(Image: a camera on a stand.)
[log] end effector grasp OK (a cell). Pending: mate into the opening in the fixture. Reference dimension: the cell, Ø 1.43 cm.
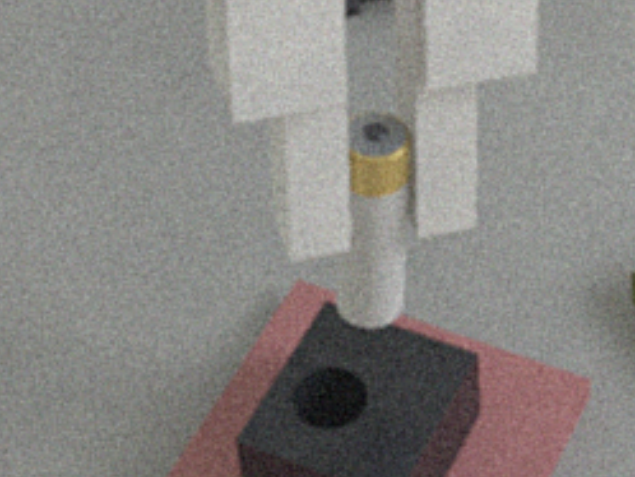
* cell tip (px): (369, 303)
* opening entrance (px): (329, 398)
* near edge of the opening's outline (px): (332, 429)
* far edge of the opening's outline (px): (327, 367)
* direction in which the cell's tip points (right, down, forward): [-0.03, 0.80, 0.60]
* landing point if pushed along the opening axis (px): (376, 377)
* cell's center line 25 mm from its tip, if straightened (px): (363, 224)
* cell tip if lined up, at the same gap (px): (321, 324)

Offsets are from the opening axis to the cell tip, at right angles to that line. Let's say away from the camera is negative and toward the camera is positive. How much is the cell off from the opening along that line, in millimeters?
-4 mm

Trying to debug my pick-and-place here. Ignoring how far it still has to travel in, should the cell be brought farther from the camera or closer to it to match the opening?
Closer

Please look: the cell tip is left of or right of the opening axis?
right

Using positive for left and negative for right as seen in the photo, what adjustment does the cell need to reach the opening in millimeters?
+11 mm

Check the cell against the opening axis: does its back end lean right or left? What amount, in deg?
5 degrees right

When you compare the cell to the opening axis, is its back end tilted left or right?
right
